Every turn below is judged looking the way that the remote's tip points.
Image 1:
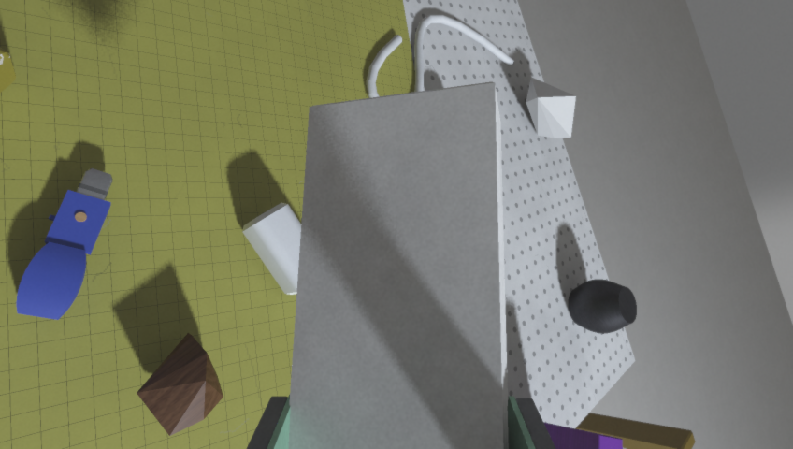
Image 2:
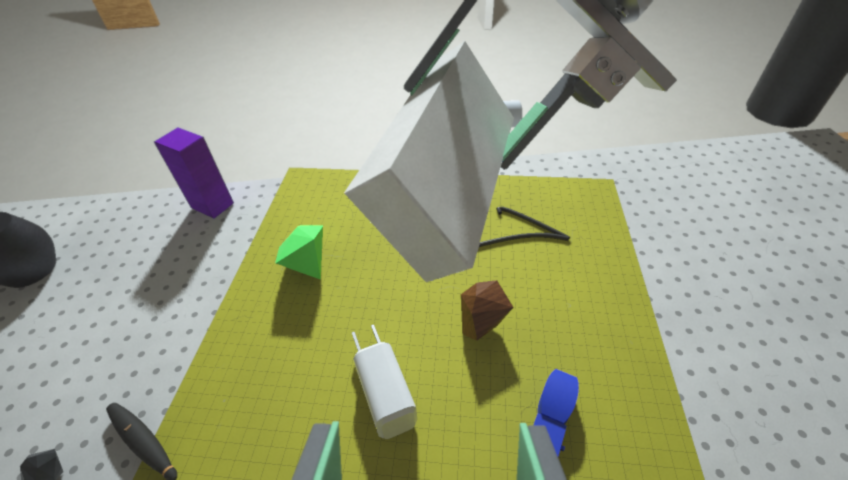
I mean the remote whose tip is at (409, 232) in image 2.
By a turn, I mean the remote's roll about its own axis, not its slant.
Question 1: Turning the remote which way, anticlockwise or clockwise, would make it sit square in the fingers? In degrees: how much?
Clockwise, 17°
